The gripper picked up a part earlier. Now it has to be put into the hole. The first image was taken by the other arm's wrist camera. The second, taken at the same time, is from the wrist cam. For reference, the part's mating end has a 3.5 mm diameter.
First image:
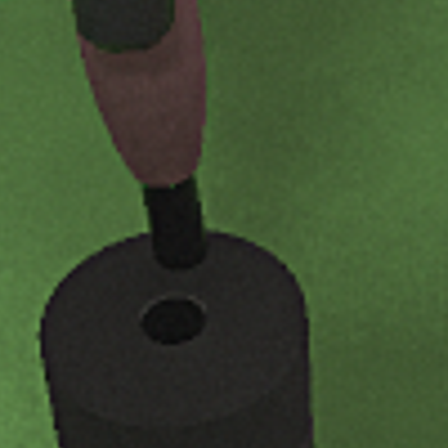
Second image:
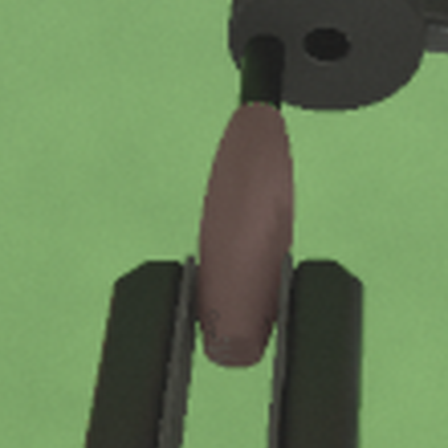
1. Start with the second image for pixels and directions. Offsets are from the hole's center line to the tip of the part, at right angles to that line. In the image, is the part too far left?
Yes

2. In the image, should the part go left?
No

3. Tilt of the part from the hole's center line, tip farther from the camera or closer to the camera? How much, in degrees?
Closer, 3 degrees

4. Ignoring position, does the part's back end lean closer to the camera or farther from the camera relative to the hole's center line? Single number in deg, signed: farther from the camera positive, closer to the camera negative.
3

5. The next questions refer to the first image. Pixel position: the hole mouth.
[173, 318]

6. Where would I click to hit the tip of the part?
[181, 252]

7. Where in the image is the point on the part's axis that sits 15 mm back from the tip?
[148, 77]

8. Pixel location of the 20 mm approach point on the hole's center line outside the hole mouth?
[144, 79]

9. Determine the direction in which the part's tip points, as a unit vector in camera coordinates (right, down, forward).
[0.06, 0.75, 0.65]

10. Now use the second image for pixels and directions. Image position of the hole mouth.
[326, 46]

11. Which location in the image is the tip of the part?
[265, 47]

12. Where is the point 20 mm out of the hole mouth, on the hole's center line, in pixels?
[313, 227]

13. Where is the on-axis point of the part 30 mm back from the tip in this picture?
[234, 351]

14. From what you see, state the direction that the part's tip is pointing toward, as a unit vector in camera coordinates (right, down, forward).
[0.02, -0.69, 0.73]

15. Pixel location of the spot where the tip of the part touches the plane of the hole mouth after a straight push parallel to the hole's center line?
[266, 41]

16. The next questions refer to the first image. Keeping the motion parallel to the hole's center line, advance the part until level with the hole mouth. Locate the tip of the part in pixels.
[182, 260]

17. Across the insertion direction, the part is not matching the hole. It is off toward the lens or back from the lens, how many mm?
Back from the lens, 5.0 mm.

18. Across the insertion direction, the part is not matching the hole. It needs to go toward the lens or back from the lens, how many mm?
Toward the lens, 5.0 mm.

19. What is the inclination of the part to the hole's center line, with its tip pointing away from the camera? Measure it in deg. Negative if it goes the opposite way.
-1
